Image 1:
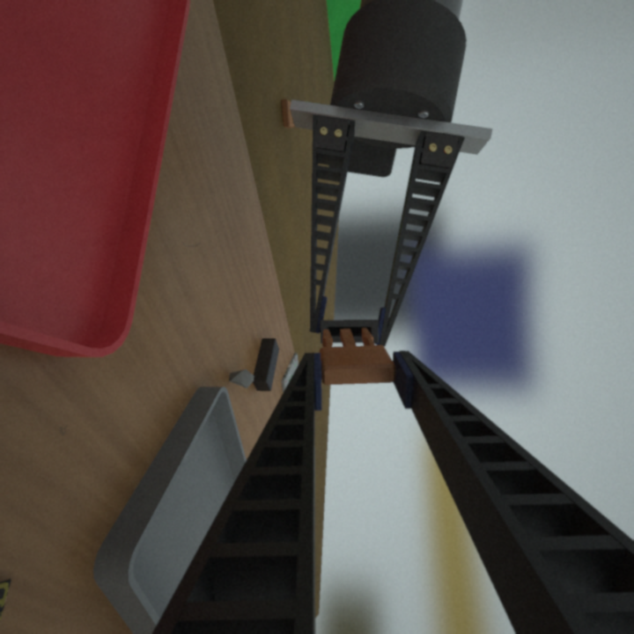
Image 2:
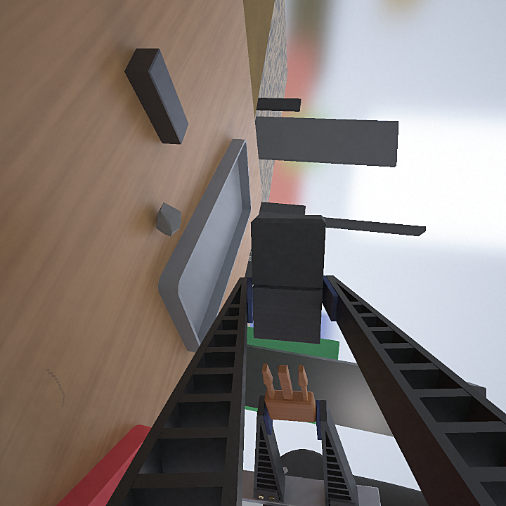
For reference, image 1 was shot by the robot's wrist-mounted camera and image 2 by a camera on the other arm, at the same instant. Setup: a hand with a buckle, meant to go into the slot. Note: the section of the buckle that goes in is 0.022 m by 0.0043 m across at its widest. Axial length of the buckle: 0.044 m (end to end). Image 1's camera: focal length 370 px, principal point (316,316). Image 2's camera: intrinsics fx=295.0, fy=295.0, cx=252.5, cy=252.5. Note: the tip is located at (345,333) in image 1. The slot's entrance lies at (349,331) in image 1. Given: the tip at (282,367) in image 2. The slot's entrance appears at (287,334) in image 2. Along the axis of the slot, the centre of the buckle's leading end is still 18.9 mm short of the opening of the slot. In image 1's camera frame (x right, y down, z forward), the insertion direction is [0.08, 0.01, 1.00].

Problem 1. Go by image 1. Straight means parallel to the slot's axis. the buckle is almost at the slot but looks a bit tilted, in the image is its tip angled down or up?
its tip is angled up.
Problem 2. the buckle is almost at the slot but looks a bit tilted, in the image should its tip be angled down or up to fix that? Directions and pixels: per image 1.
its tip should be angled down.
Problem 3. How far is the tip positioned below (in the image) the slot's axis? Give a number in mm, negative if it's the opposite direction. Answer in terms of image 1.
0
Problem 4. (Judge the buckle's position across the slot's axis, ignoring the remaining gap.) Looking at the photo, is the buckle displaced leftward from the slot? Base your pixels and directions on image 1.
Yes
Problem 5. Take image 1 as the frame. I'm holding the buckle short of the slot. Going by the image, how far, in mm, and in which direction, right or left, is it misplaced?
2 mm, left
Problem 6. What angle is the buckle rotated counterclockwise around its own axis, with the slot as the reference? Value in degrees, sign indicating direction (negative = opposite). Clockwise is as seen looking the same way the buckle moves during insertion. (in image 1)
0
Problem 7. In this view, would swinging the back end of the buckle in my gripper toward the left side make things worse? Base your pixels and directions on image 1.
No
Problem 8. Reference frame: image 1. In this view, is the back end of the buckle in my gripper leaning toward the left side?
No
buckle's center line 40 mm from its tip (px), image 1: (357,371)
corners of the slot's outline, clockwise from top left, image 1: (327,326), (371,326), (371,336), (327,336)
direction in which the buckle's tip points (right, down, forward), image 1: [-0.04, -0.30, 0.95]
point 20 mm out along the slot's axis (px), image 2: (286,370)
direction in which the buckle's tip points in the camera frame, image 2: [-0.19, -0.82, -0.54]
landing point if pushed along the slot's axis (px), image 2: (282,333)
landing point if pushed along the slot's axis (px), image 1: (345,331)
